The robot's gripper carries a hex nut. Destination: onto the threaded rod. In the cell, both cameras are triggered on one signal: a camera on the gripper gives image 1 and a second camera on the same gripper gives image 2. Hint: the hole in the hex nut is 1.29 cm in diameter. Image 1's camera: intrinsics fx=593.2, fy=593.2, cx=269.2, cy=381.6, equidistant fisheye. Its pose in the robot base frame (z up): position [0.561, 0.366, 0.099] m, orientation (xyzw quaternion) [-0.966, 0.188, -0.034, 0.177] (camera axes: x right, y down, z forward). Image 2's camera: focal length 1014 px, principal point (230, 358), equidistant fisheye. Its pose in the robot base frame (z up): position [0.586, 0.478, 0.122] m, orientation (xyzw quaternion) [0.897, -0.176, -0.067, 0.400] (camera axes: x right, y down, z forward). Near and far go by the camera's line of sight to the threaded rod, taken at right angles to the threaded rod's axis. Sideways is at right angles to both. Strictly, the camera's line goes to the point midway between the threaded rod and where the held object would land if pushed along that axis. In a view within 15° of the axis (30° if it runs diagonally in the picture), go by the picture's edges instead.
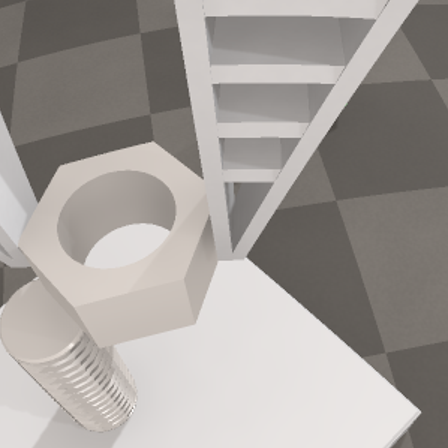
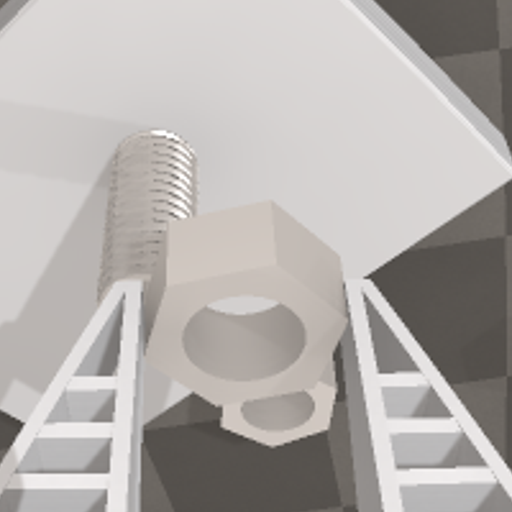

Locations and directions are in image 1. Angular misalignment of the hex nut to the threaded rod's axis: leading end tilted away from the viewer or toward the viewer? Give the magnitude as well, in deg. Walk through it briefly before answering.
If it were straight, the hex nut would be seen about 34° from end-on
It's seen about 34° from end-on
Its rear end leans 34 - 34 = 0°
Answer: 0°
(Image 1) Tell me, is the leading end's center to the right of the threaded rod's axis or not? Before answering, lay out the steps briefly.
Leading end at (134, 267), threaded rod at (41, 317)
Gap along the axis ≈ 0.2 mm
Pushed straight on, it lands at (134, 267)
Its miss has a component of 105.6 px to the right
Scale that way ≈ 8.4 px/mm
Offset = 105.6 / 8.4 = 12.6 mm
Answer: yes
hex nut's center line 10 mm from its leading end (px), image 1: (115, 217)
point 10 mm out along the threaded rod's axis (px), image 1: (10, 274)
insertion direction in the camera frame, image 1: [0.00, 0.35, 0.94]
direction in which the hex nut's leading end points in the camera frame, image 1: [0.00, 0.35, 0.94]
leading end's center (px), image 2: (241, 273)
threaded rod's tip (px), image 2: (146, 313)
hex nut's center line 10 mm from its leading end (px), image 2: (244, 339)
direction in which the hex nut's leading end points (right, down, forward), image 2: [-0.02, -0.74, 0.67]
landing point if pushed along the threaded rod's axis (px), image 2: (241, 272)
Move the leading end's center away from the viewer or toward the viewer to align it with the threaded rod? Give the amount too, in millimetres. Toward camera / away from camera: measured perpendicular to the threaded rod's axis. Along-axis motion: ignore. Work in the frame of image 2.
away, 6.6 mm
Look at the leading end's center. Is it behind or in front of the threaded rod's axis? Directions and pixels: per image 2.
in front
